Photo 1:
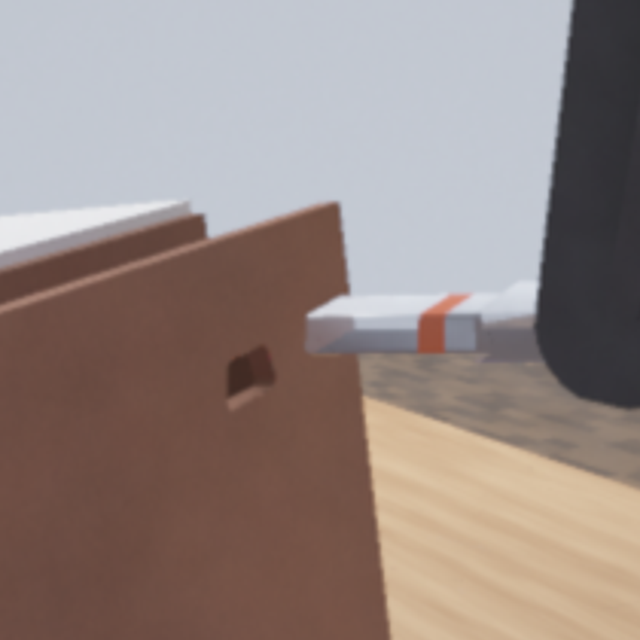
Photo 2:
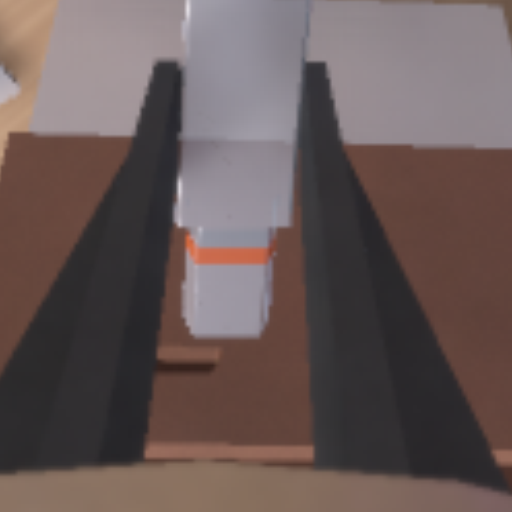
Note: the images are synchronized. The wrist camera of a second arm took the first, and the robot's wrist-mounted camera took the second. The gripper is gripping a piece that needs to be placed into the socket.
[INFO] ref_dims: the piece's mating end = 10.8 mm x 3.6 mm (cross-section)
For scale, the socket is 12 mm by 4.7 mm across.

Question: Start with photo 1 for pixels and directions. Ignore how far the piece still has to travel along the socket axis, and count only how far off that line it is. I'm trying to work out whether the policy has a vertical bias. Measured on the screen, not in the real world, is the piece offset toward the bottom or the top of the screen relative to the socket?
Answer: Top
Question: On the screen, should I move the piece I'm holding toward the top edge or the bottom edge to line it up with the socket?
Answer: bottom
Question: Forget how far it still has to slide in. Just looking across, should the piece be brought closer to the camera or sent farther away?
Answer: farther away
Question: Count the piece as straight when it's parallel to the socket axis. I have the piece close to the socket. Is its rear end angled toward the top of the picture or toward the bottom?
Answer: Bottom
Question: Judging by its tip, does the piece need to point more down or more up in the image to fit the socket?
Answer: down
